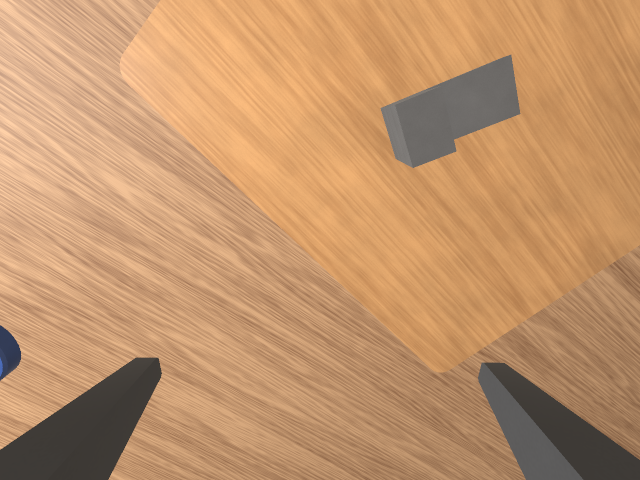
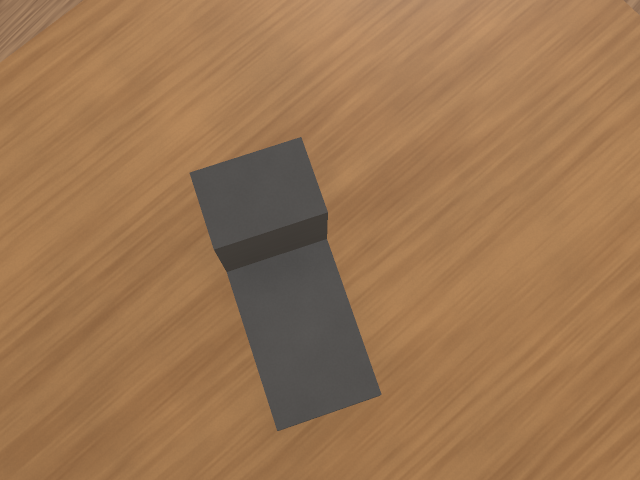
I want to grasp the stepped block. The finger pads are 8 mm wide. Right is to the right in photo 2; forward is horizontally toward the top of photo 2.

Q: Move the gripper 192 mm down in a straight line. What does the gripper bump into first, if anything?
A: Nothing
